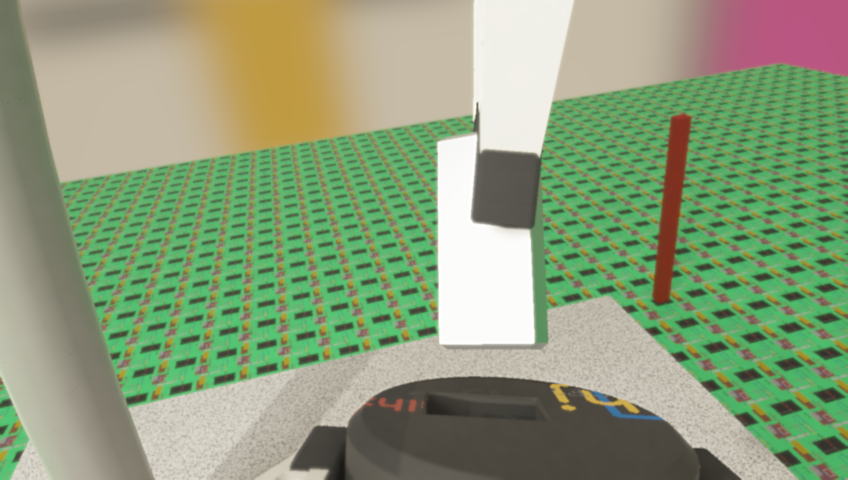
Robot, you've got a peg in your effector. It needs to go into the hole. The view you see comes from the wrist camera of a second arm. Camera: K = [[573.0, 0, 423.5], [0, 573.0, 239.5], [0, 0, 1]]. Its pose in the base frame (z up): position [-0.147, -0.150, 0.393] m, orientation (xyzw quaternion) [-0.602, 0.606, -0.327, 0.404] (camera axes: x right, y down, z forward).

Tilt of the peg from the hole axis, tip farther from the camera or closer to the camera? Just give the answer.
closer
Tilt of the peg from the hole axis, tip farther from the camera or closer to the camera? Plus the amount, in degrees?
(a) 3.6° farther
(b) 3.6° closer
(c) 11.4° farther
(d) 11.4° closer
d
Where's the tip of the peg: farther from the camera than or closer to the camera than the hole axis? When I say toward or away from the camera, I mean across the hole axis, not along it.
farther
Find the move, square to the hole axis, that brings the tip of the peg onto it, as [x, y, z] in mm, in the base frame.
[-5.8, 1.8, 3.2]
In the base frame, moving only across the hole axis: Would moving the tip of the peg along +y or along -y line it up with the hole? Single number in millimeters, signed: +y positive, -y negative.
2
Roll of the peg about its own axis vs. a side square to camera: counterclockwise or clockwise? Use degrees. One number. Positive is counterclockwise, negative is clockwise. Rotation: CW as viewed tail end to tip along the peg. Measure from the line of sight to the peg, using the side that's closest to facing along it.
-19.6
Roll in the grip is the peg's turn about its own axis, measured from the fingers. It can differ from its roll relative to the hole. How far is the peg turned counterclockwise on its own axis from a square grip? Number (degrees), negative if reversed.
-23.4
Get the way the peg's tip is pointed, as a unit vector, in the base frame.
[-0.62, 0.04, -0.78]
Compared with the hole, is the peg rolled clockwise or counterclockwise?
clockwise
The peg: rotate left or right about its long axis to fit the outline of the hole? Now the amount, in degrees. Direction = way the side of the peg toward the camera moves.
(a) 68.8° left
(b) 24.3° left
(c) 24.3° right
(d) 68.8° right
c
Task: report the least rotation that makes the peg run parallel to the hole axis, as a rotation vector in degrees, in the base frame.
[3, -11, -3]
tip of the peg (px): [494, 349]
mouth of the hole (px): [483, 405]
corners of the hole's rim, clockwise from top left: [427, 392], [536, 398], [548, 420], [424, 413]
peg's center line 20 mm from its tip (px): [492, 249]
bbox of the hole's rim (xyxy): [424, 392, 548, 420]
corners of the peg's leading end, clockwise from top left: [447, 349], [464, 349], [541, 349], [529, 349]
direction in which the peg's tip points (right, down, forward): [0.00, 0.98, -0.19]
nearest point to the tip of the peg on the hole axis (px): [486, 356]
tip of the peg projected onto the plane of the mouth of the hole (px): [492, 396]
